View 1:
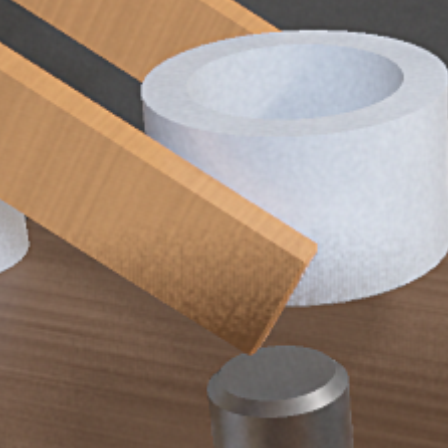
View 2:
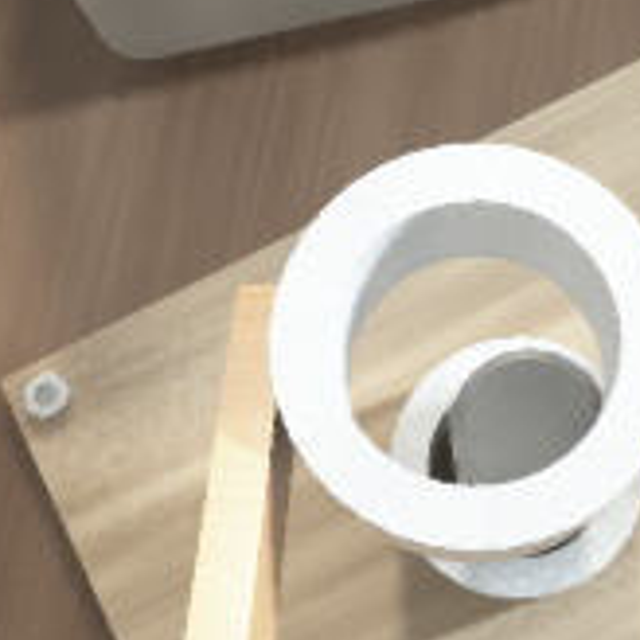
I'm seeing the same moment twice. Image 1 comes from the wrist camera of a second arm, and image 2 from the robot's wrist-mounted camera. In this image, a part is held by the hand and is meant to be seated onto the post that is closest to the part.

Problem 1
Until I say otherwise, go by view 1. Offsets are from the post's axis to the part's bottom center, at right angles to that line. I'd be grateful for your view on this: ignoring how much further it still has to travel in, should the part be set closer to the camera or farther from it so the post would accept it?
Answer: closer
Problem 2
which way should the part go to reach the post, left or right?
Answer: left
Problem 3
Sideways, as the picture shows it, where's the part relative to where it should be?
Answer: Too far right
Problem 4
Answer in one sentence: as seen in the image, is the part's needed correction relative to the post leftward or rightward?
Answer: Its needed correction is leftward.
